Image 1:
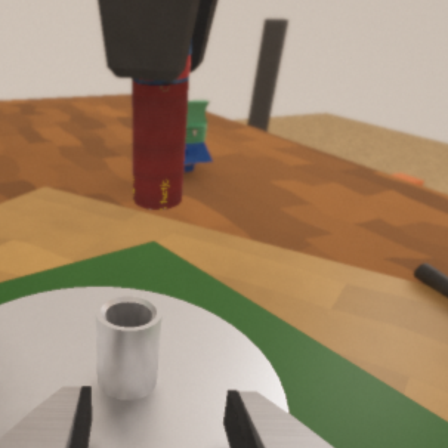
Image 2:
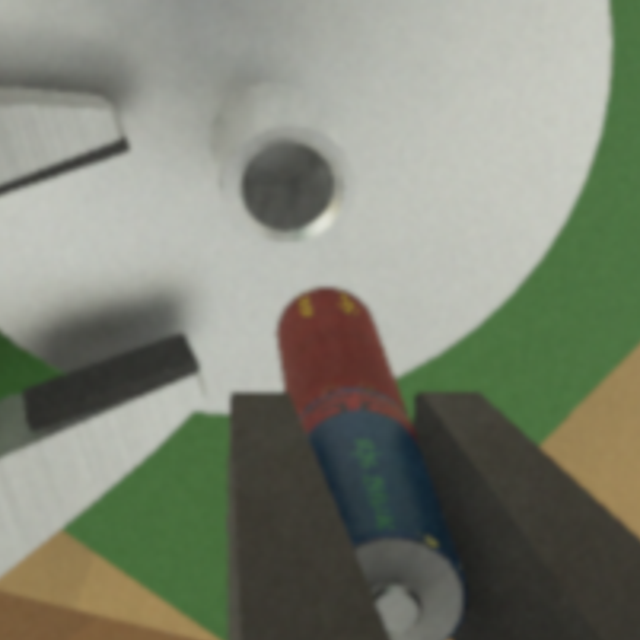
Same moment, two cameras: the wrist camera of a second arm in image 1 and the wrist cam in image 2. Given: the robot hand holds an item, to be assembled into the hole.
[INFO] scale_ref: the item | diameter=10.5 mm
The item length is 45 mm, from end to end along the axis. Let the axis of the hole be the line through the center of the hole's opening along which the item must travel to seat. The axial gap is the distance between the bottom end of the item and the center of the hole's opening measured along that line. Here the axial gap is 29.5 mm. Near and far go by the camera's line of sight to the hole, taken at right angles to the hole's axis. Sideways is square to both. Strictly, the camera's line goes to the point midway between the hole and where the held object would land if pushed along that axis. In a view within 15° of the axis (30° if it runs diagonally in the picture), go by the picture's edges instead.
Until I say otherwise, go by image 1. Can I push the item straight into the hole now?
Not yet. Tilt the item's back end 3° farther from the camera, pivoting on its tip. Shift the item 5.6 mm left and 1.4 mm farther from the camera. Then guide it straight in.
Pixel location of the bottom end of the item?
(157, 201)
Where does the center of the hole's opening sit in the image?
(128, 311)
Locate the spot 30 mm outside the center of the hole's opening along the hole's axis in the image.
(131, 195)
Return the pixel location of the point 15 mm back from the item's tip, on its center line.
(159, 126)
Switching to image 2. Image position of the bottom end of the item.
(325, 331)
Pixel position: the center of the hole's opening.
(288, 190)
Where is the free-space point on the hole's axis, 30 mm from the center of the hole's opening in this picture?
(326, 282)
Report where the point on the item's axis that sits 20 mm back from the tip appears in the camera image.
(349, 426)
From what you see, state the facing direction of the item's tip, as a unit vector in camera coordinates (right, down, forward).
[0.07, -0.23, 0.97]
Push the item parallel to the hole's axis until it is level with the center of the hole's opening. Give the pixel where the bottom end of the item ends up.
(288, 232)
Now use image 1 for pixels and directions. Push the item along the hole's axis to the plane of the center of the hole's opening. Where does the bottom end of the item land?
(150, 315)
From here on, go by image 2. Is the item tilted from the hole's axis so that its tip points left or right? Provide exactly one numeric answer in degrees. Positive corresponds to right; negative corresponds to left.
3
